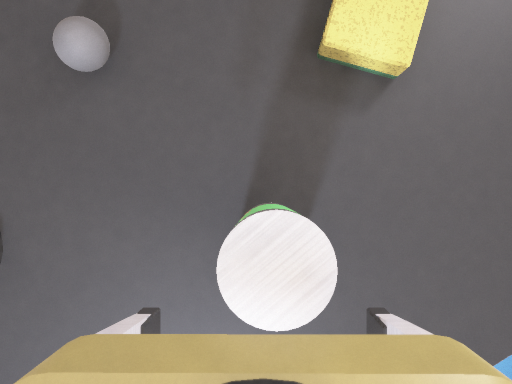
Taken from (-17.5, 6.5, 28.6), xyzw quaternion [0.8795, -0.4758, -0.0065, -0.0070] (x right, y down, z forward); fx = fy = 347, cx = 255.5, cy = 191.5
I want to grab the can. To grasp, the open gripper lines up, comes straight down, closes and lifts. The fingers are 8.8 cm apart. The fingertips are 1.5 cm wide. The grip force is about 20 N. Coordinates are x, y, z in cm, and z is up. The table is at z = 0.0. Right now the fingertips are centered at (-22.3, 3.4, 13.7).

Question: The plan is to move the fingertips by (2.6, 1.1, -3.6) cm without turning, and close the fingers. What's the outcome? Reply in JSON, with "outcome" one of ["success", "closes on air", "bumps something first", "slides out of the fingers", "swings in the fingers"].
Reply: {"outcome": "success"}
